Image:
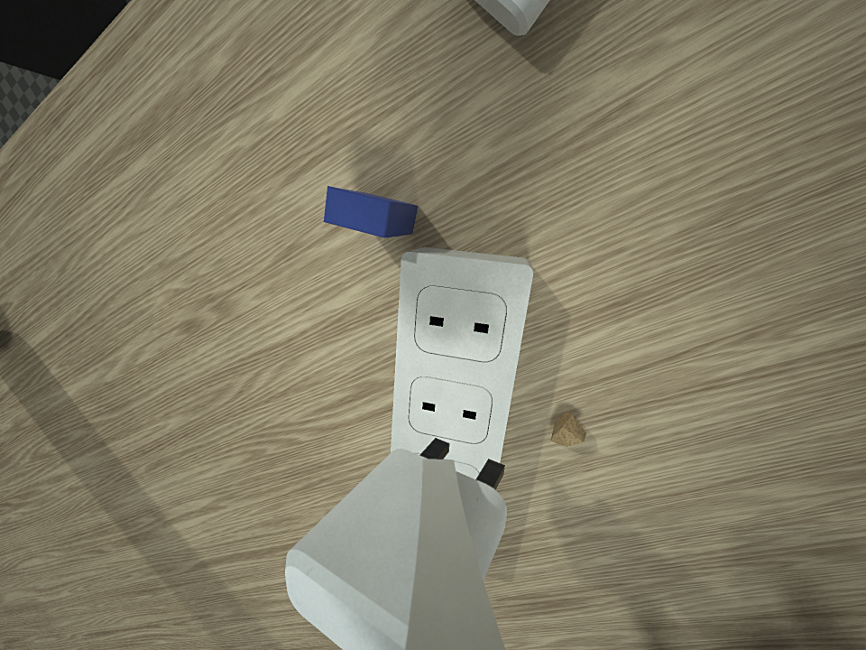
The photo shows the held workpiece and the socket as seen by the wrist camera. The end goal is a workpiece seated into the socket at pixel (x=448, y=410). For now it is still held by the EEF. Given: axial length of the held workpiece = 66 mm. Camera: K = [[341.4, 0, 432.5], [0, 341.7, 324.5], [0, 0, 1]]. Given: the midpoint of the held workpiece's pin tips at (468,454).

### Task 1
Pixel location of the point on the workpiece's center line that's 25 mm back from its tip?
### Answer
(436,499)

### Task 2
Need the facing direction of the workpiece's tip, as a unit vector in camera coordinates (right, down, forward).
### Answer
[0.49, -0.26, 0.83]

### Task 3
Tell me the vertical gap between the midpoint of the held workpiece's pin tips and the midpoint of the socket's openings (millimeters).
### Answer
48

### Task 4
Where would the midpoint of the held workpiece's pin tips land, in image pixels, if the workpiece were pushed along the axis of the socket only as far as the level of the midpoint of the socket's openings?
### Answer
(480,393)

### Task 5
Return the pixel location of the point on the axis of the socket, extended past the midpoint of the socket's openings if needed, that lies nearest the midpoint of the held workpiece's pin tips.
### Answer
(427,474)

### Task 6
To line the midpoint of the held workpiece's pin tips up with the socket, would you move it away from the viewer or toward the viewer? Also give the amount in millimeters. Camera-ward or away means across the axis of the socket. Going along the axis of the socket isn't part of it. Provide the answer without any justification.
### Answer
15 mm away

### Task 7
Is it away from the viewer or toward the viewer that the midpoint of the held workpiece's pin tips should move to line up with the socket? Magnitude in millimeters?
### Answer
15 mm away

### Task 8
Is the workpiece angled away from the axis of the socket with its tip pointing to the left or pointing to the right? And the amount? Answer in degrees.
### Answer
16° right

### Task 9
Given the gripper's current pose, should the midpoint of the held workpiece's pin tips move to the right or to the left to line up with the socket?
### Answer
Left

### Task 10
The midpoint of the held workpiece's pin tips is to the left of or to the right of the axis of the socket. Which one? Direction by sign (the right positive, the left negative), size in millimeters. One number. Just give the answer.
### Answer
13

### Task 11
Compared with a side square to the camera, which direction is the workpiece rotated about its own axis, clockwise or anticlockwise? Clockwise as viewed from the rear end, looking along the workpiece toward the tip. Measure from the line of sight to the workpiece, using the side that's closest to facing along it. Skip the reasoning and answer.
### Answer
Anticlockwise
